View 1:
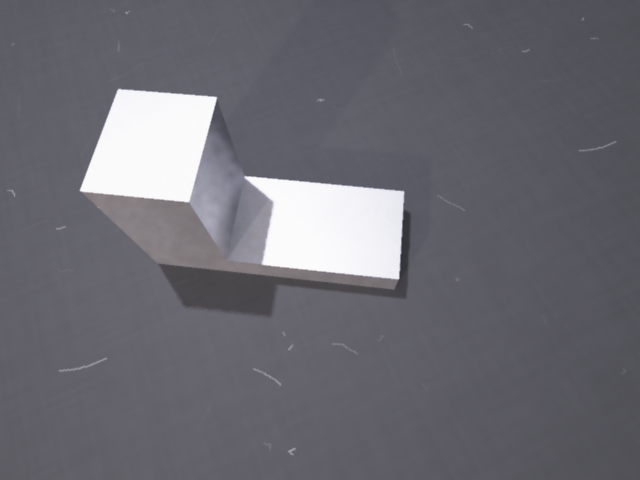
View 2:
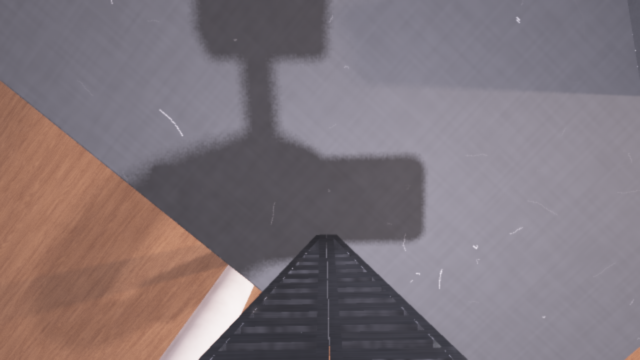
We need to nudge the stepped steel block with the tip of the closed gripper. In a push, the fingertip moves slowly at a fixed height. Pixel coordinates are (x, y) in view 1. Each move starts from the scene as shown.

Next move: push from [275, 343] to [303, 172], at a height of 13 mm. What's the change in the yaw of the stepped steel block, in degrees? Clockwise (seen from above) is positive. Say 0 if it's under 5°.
-46

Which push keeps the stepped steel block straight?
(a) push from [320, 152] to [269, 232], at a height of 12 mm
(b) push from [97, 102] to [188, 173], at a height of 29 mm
(b)

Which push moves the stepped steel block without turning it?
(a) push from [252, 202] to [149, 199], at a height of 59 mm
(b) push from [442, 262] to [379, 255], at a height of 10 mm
(b)
